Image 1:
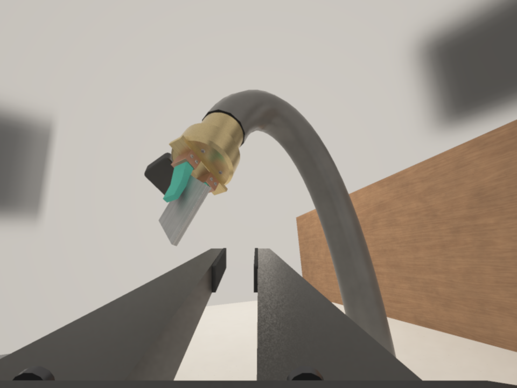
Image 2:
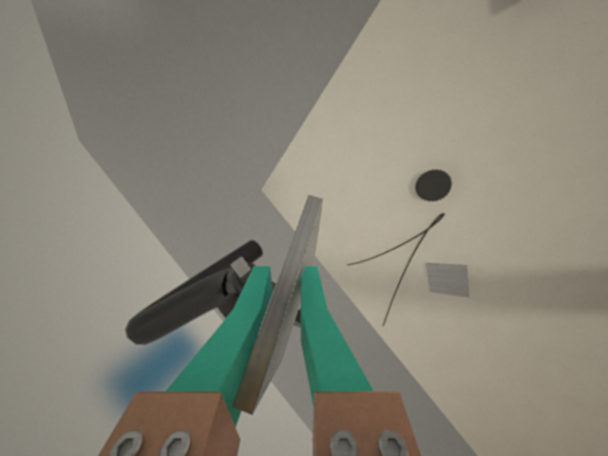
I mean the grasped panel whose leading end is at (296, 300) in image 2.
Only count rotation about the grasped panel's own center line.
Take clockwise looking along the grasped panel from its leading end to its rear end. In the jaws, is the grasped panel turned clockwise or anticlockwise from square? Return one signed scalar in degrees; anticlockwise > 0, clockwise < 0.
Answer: +18
